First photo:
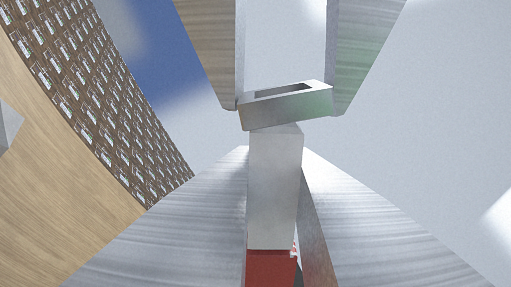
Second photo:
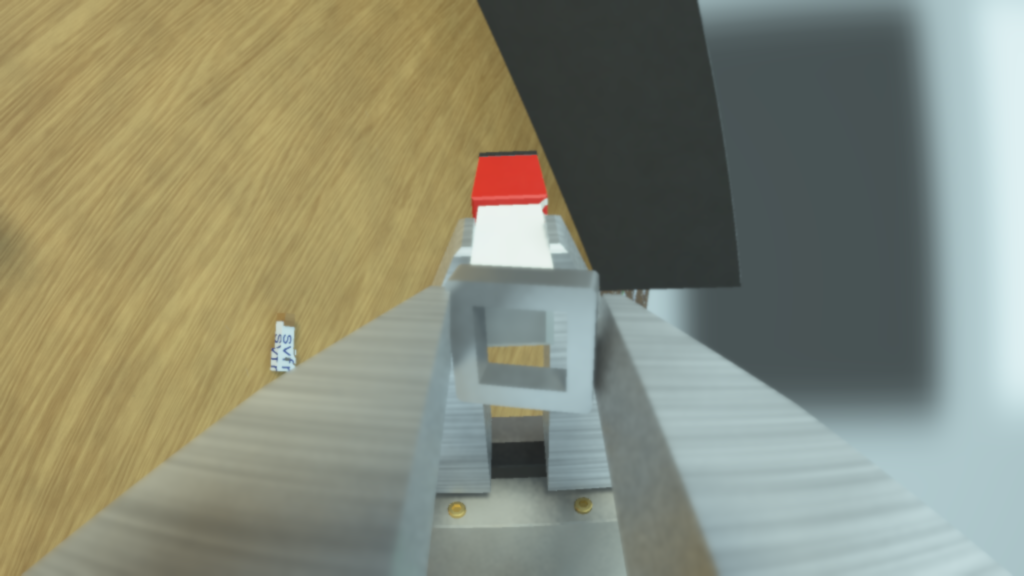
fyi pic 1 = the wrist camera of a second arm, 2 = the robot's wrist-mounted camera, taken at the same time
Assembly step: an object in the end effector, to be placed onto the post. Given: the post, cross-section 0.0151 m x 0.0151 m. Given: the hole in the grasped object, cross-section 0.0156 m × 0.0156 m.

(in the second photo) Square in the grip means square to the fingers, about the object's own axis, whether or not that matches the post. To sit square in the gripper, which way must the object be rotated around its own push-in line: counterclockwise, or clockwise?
It must be rotated clockwise, by 6 degrees.

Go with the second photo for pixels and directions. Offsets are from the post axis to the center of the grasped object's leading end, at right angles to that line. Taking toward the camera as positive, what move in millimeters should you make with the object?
1.5 mm

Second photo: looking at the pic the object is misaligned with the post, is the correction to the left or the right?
to the left

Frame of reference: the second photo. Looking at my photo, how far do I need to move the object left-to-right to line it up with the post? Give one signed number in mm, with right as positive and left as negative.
-2.6 mm

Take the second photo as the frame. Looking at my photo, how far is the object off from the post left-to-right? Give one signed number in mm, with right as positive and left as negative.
+2.6 mm

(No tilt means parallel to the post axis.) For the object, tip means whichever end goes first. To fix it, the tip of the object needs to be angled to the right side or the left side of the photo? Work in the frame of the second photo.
It needs to be angled to the left side.

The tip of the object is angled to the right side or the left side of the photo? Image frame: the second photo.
It is angled to the right side.

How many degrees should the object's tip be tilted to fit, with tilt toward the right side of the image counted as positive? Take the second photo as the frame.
-13°
